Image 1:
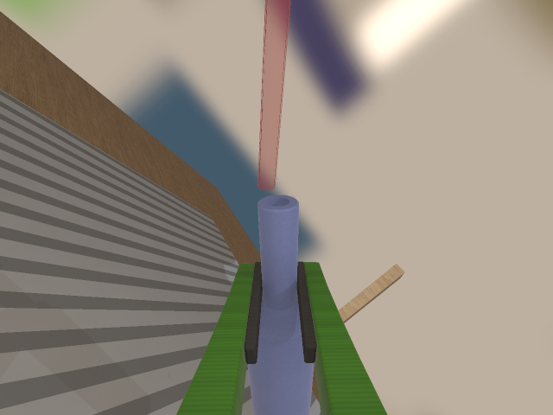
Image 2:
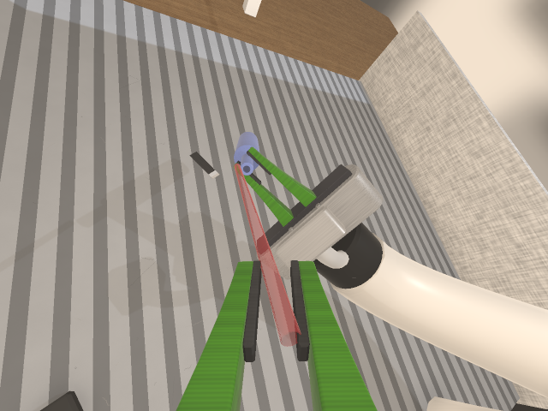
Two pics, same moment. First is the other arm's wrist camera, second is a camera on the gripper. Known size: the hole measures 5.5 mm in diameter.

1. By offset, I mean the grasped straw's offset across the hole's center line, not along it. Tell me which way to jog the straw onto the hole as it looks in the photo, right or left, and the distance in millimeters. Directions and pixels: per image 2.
Right, 7.1 millimeters
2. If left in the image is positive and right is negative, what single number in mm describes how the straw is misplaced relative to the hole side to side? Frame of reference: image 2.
+7.1 mm
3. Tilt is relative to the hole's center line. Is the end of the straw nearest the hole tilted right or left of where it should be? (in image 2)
left
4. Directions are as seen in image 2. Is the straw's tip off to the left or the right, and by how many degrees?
The left, 7°
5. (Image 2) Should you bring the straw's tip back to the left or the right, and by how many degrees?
The right, 7°
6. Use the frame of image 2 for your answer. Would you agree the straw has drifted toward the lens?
Yes
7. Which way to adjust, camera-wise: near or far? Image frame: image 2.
Far.
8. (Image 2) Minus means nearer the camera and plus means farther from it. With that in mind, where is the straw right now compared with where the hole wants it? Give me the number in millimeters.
-1.2 mm
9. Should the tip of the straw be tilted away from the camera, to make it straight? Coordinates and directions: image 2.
No
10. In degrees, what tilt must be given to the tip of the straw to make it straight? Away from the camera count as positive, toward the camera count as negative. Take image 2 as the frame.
-2°
